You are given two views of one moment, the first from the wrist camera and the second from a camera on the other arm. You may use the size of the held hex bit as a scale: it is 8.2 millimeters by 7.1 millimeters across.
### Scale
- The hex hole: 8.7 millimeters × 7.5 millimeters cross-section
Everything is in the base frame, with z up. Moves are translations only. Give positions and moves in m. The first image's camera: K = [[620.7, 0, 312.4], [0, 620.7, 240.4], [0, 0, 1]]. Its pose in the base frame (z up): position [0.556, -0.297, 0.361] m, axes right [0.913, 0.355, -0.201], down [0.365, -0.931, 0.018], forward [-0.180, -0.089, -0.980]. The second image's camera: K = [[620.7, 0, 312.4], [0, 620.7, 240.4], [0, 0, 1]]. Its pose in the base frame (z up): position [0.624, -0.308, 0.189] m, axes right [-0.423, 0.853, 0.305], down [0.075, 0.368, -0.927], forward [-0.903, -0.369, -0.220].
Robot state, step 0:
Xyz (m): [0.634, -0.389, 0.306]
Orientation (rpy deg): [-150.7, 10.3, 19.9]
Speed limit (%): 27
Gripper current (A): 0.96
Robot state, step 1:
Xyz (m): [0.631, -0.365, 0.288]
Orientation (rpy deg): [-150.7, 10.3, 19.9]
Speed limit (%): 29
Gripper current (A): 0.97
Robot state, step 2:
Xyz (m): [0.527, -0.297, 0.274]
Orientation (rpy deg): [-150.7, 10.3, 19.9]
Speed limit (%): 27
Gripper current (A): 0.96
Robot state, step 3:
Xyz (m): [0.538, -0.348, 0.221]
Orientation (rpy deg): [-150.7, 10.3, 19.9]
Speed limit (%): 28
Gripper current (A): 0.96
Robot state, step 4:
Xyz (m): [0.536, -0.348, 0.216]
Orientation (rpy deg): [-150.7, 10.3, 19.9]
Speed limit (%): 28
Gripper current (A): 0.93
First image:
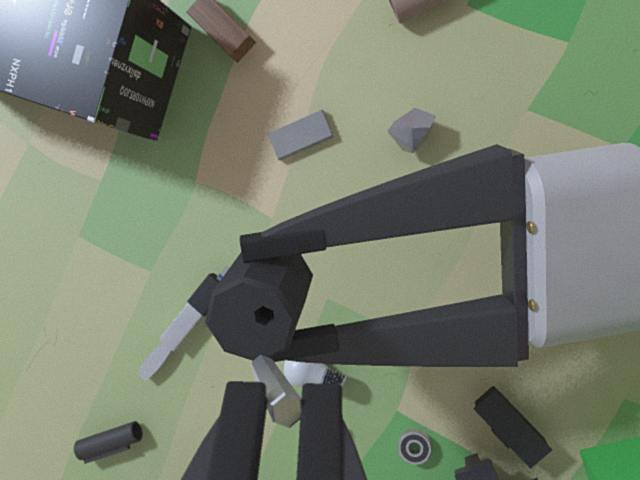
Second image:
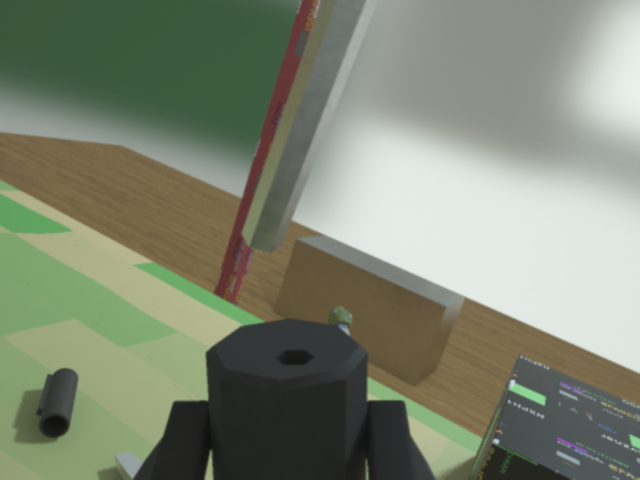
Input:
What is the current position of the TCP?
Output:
[0.536, -0.348, 0.216]
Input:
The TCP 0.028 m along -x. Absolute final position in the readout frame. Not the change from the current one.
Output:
[0.508, -0.348, 0.216]
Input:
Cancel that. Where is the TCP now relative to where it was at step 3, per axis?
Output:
[-0.002, 0.000, -0.005]
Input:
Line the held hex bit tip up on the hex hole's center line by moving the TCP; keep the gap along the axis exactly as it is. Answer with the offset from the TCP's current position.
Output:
[-0.006, 0.003, 0.002]
